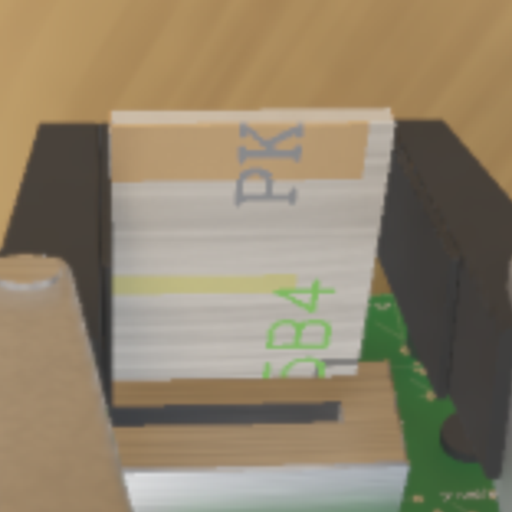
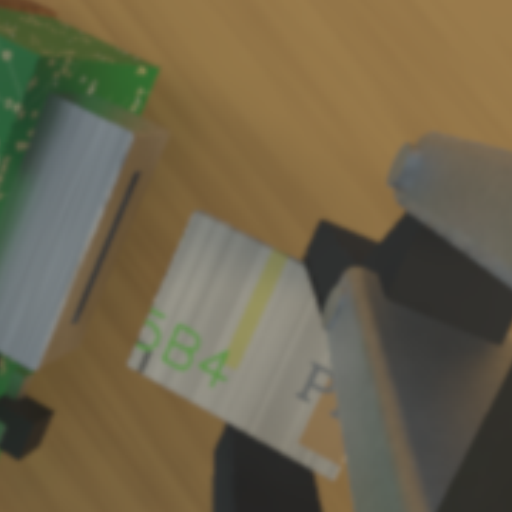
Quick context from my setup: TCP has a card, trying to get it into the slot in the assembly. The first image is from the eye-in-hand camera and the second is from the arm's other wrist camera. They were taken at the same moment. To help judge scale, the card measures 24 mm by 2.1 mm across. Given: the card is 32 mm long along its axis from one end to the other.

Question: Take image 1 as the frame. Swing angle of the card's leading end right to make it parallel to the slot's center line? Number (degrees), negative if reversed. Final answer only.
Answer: 0.0
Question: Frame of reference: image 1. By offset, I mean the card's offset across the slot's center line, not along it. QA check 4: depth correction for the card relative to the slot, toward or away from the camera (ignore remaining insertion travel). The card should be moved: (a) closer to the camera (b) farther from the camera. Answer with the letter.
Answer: b
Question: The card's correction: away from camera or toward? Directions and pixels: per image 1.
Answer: Away from the camera.
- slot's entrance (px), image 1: [223, 414]
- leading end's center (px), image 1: [231, 371]
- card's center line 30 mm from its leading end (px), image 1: [251, 134]
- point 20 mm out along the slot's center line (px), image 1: [235, 279]
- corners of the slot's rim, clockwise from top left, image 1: [103, 405], [341, 401], [344, 422], [103, 426]
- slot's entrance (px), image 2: [105, 248]
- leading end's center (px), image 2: [162, 287]
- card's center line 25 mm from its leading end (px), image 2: [325, 374]
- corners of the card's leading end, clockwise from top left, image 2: [193, 210], [198, 209], [132, 361], [126, 365]
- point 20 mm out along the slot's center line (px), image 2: [226, 312]
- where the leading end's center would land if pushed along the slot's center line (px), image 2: [94, 251]
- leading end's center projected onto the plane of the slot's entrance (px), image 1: [224, 443]
